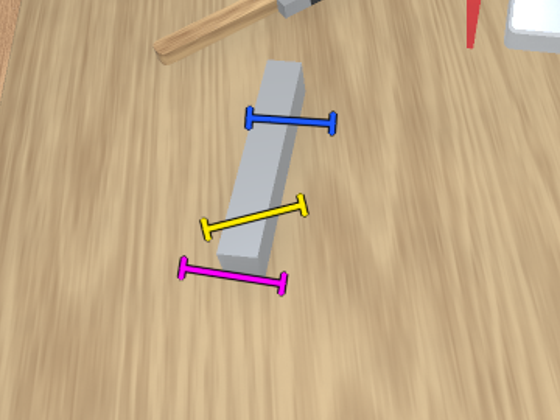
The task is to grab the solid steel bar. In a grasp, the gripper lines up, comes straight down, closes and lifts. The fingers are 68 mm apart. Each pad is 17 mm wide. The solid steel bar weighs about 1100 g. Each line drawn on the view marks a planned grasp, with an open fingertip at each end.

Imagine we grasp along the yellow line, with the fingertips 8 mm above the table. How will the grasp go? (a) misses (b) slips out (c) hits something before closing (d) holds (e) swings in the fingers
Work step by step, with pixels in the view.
Open fingertips: (205, 229) and (302, 205)
Way in: clear.
The fingers overlap it by 23 mm from their tips.
Width at the pads: 38 mm
Once gripped, the pads press on it about 20° from head-on.
Weight: about 1100 g
Center of mass: (266, 163), 40 mm horizontally from the middle of where it's gripped
That's more twist than the pads can resist.
Answer: e
